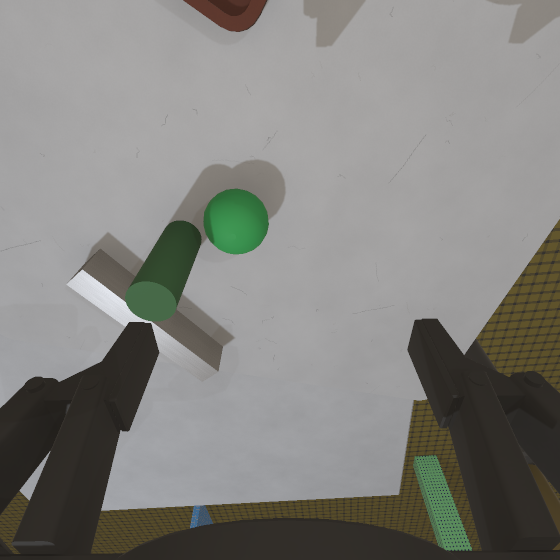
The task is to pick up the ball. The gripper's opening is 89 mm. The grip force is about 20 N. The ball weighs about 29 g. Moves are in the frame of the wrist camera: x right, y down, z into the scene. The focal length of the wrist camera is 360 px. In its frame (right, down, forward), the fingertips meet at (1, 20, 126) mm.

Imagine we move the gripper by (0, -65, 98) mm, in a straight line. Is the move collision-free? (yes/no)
yes
